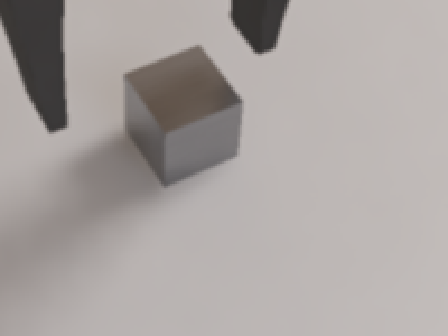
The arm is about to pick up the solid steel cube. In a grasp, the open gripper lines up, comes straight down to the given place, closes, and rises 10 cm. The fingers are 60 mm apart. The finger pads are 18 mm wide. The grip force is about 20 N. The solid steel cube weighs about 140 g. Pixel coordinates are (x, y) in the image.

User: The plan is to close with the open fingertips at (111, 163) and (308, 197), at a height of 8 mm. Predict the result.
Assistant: It slips out as the fingers close.
